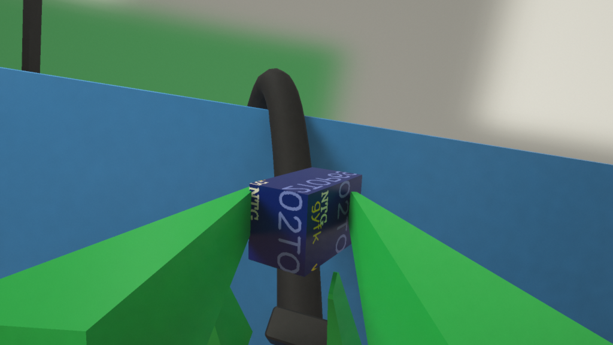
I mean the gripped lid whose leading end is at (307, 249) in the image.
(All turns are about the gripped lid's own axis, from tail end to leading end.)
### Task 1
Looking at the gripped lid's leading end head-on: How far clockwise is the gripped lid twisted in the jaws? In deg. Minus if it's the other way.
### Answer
-29.7

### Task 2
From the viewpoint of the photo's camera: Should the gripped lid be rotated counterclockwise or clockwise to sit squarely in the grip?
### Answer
counterclockwise

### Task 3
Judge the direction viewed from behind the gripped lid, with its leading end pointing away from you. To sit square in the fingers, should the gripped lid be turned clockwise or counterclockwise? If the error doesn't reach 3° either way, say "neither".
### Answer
counterclockwise
